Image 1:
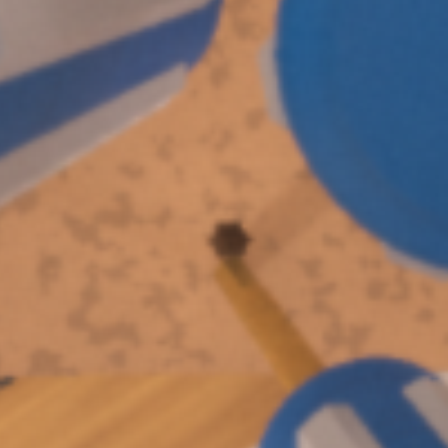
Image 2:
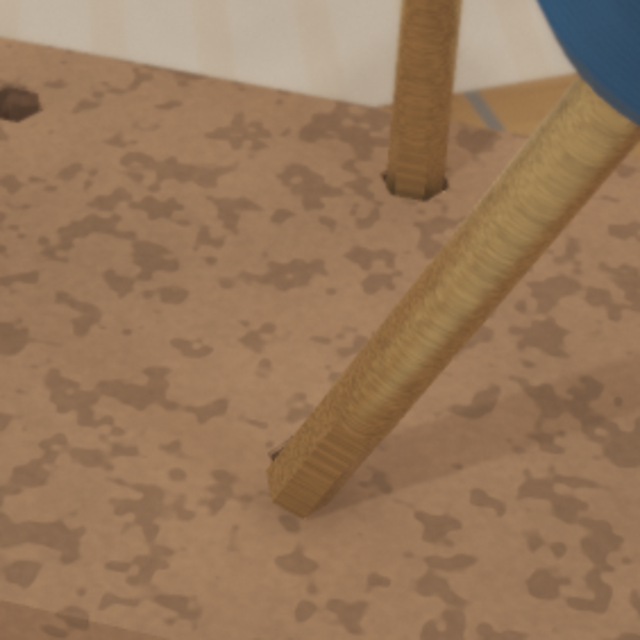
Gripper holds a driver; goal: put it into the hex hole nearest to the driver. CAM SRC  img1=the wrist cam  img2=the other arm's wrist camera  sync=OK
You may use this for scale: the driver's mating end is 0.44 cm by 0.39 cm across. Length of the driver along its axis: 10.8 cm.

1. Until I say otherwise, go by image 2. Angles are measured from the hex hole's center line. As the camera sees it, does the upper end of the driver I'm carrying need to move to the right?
No
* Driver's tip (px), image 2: (294, 489)

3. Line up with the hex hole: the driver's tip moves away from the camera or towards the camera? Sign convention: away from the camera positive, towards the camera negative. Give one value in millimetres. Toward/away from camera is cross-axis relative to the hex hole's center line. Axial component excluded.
3.5

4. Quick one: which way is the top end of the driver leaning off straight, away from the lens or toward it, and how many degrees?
Toward the lens, 12°
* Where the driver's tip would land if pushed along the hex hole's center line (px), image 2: (294, 499)

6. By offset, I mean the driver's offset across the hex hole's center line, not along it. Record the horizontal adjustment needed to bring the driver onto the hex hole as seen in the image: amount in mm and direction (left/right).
0.8 mm right

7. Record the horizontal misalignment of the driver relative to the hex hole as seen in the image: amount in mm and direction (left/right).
0.8 mm left
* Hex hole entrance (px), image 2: (308, 461)
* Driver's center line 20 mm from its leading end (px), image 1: (277, 338)
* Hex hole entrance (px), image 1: (230, 240)
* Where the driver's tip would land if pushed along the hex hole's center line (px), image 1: (232, 270)
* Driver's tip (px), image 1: (230, 272)
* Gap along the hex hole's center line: 0.9 mm
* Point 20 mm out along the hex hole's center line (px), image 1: (193, 286)
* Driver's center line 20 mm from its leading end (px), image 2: (436, 318)

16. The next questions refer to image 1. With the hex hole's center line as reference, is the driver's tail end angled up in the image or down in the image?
Down
